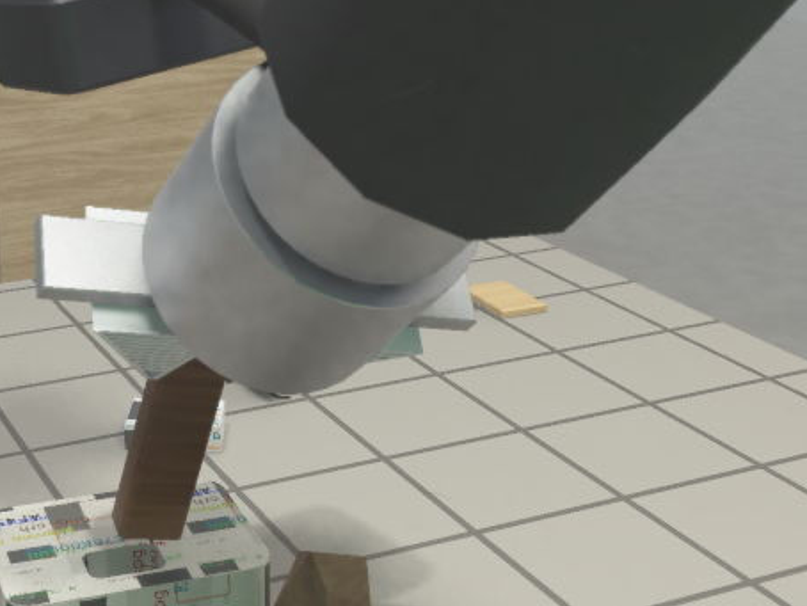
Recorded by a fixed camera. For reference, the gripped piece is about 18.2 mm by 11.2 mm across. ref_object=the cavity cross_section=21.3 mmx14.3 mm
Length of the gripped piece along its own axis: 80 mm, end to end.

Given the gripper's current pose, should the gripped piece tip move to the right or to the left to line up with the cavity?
left
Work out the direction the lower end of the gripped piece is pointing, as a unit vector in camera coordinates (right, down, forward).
[-0.22, 0.92, 0.33]
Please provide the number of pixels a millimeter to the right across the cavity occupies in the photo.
3.7
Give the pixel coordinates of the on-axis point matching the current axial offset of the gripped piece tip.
(122, 536)
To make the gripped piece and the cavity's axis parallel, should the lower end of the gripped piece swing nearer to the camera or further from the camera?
nearer
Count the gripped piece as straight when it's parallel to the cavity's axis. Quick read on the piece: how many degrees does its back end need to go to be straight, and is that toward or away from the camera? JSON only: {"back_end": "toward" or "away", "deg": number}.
{"back_end": "away", "deg": 8.4}
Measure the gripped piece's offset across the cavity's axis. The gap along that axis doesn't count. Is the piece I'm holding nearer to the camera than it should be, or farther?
It's farther than it should be.
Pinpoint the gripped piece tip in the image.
(145, 528)
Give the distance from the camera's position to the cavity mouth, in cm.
41.8 cm
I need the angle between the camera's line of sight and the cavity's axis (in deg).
60.6°
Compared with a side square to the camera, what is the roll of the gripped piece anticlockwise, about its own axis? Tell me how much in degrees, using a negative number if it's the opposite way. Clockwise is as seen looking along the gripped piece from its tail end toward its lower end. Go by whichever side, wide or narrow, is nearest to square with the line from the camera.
23.9
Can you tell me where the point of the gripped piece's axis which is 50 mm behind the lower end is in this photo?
(188, 370)
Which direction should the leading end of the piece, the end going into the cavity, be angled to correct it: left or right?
right
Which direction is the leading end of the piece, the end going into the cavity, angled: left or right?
left
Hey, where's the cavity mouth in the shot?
(123, 560)
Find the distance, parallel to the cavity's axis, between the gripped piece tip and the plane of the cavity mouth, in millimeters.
7 mm
